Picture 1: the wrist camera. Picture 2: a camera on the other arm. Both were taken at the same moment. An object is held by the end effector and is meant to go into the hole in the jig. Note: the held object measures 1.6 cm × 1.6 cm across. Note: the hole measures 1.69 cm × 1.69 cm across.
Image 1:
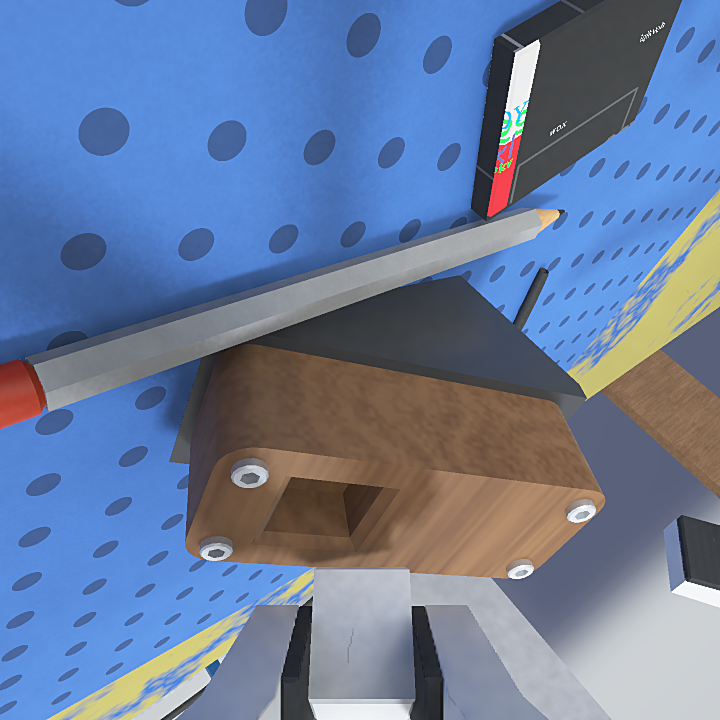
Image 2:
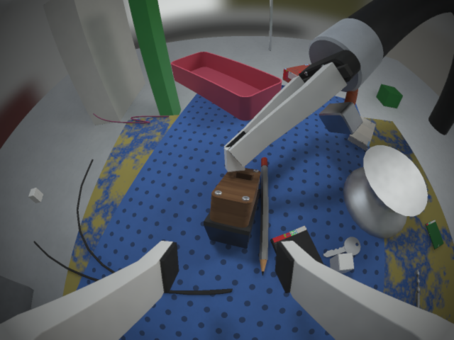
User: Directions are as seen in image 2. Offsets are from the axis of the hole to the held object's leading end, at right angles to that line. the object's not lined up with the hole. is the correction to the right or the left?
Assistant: to the right
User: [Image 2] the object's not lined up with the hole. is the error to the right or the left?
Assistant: to the left
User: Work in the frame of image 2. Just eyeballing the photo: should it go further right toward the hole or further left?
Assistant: It should go further right.
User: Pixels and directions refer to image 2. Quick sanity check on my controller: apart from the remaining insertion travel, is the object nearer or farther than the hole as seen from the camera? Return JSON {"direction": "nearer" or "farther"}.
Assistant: {"direction": "nearer"}
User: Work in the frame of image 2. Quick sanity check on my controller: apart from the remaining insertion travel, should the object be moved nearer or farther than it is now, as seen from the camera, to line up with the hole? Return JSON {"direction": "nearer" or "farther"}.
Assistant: {"direction": "farther"}
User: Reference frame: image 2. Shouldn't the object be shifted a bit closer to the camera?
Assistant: No
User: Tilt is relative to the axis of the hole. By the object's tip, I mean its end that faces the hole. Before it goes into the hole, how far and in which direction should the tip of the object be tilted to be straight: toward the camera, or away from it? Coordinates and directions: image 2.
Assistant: 7° away from the camera
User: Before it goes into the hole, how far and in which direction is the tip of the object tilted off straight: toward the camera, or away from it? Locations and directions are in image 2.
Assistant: 7° toward the camera
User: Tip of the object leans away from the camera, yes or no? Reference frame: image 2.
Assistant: No
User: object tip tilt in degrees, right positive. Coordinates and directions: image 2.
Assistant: 10
